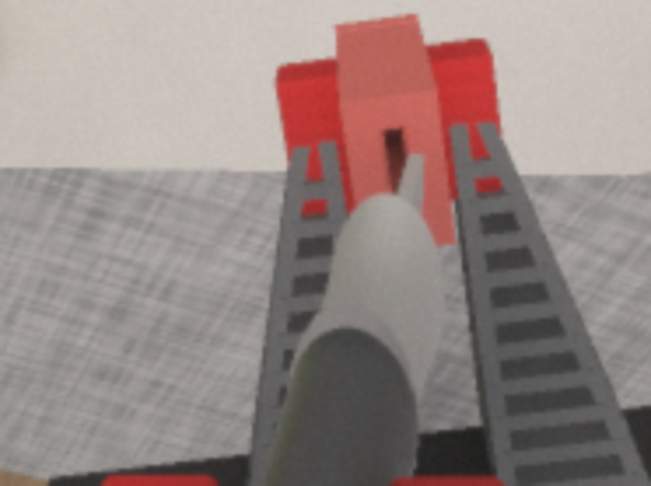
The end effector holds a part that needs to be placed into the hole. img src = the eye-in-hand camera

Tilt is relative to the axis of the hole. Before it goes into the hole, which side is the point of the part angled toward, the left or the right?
It's angled toward the right.

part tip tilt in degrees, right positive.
13

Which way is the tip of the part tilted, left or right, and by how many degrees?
Right, 13 degrees

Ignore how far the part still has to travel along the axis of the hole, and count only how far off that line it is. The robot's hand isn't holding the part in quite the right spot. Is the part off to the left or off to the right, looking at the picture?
It's off to the right.

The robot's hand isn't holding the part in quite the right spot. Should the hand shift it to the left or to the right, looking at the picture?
It should shift it to the left.

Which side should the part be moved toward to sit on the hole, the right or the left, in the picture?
left

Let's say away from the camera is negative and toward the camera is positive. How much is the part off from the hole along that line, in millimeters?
-1 mm

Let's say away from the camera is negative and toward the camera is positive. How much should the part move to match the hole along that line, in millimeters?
+1 mm

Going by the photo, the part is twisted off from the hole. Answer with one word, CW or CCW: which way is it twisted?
CW
